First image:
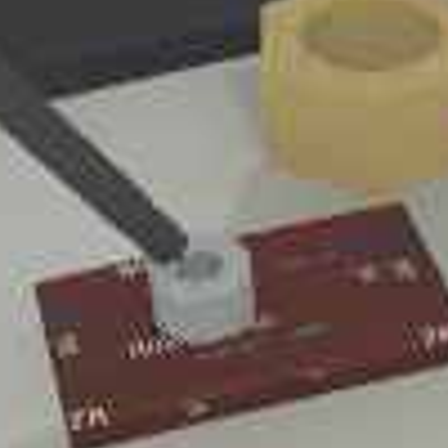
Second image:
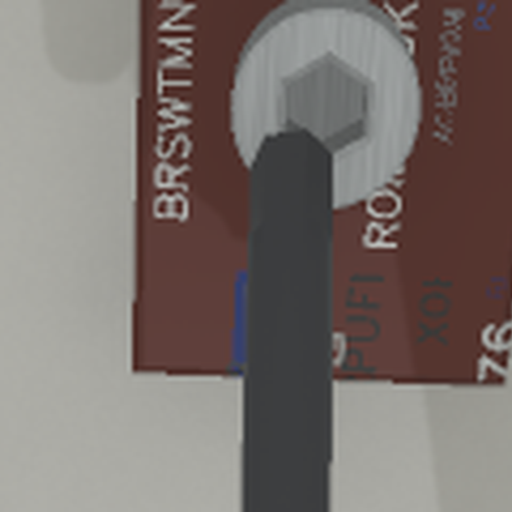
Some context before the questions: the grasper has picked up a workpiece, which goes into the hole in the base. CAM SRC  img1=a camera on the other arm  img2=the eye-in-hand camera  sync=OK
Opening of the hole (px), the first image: (198, 262)
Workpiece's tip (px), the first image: (172, 249)
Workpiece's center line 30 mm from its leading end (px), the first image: (45, 133)
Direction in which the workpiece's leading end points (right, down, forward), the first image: [0.50, 0.39, 0.77]
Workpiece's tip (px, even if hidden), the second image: (291, 157)
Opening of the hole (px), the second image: (325, 111)
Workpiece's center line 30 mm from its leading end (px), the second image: (286, 442)
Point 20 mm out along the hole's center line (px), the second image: (328, 165)
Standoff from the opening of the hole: 1.5 mm
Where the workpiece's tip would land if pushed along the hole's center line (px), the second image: (291, 153)
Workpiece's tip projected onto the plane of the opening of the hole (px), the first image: (173, 256)

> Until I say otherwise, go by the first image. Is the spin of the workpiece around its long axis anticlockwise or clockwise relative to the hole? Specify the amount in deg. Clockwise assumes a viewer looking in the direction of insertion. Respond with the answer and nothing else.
Clockwise, 18 deg

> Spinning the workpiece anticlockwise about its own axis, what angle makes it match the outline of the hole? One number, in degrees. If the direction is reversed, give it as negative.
18

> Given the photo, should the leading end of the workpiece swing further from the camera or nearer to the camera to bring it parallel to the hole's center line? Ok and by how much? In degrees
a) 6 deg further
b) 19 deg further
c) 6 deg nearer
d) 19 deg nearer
c

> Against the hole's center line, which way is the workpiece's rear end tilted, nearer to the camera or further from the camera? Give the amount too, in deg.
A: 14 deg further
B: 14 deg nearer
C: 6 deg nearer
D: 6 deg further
C

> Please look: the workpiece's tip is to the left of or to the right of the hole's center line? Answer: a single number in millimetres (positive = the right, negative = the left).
-3.6

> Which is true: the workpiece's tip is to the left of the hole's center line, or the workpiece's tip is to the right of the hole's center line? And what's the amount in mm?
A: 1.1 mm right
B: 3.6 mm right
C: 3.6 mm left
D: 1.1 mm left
C

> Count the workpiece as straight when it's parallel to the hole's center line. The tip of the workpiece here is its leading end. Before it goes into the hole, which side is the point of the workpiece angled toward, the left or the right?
It's angled toward the right.

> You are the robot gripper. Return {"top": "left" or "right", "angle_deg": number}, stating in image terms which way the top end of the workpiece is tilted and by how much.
{"top": "left", "angle_deg": 30}

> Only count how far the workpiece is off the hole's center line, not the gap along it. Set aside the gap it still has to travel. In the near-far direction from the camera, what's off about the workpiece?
It's too far from the camera.

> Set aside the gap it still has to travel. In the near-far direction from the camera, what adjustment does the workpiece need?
Move it nearer the camera.
